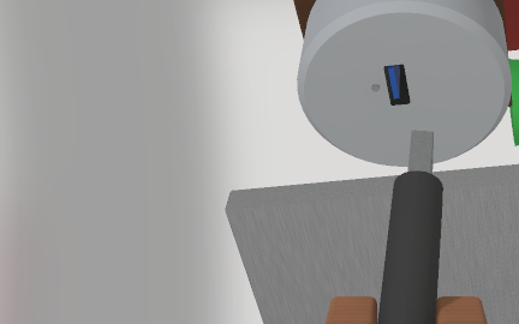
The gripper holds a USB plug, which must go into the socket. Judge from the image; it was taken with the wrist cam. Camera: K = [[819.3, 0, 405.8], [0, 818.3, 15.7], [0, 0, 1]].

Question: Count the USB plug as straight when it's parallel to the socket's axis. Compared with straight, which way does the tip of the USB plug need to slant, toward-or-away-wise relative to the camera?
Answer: Away from the camera
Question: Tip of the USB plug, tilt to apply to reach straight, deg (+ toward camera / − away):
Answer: -7°
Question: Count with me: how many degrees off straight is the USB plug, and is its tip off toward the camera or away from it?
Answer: 7 degrees, toward the camera.
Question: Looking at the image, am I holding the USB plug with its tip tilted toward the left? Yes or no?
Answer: No
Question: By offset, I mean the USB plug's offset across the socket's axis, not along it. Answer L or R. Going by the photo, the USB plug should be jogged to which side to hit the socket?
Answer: L
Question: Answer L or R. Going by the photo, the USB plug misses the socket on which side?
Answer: R
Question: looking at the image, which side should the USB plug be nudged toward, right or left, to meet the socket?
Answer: left
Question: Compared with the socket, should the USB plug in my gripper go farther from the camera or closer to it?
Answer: It should go farther from the camera.
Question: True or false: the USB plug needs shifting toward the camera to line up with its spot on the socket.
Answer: False
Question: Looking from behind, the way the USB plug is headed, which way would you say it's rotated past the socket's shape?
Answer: Clockwise.
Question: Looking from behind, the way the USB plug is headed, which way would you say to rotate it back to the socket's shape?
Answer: Counterclockwise.
